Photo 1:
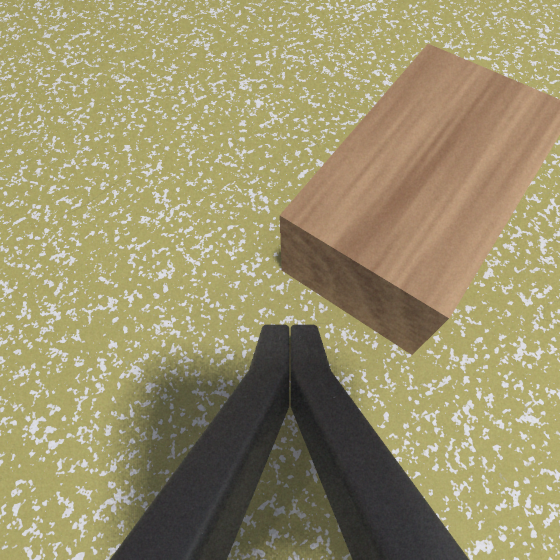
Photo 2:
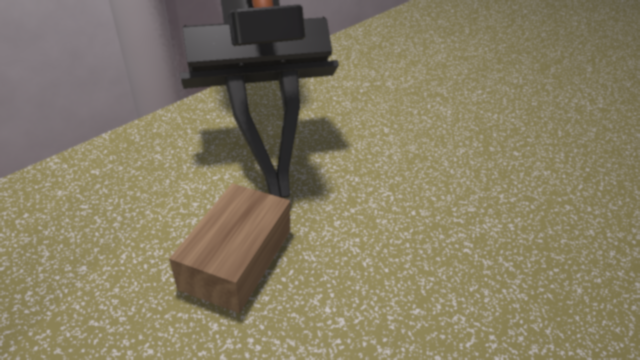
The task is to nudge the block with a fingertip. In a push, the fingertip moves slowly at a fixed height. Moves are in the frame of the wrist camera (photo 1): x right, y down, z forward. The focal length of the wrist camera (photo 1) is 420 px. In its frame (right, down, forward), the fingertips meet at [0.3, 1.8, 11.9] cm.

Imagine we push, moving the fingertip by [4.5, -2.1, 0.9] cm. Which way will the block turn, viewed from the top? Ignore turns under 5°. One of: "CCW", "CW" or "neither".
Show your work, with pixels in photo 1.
The push goes from [289, 344] to [436, 270].
In photo 1, it goes mostly right.
The center of mass is at [420, 193]. Projected to the push's height, it's at [415, 203].
The push's line passes below the center of mass.
Pushing right, below the center of mass, turns it counterclockwise.
Answer: CCW

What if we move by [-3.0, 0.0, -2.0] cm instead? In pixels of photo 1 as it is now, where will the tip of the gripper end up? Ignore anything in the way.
[166, 357]

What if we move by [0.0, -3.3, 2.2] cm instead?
[288, 237]

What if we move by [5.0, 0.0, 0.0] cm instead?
[466, 344]
